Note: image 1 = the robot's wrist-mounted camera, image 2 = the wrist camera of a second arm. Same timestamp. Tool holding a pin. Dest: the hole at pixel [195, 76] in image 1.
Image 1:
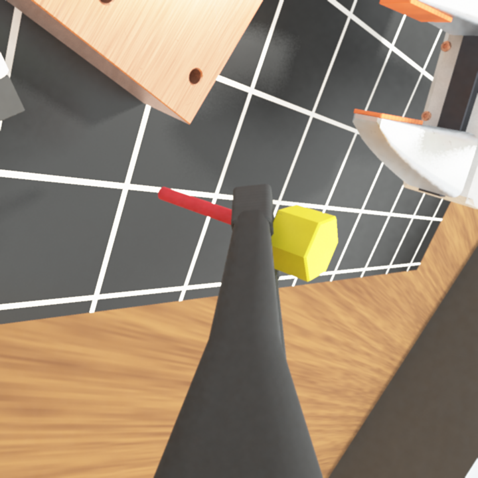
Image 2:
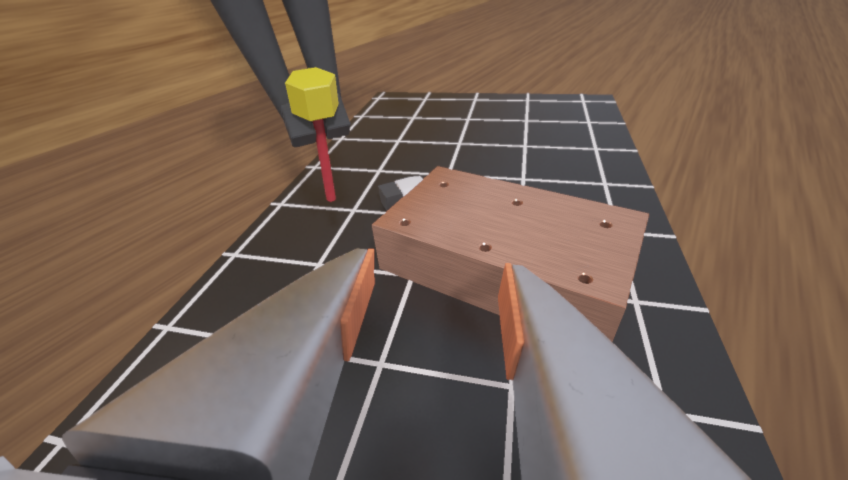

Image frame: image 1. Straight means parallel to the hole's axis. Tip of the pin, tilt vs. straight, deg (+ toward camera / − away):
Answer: 6°
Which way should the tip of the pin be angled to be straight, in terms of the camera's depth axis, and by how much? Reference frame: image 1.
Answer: Away from the camera, 6°
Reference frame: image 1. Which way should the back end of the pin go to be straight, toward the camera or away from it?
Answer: Toward the camera, by 6°.
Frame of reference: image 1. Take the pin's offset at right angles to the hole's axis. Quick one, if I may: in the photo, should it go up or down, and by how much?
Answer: Up, 40.3 mm
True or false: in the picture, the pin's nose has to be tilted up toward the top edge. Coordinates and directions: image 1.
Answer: True
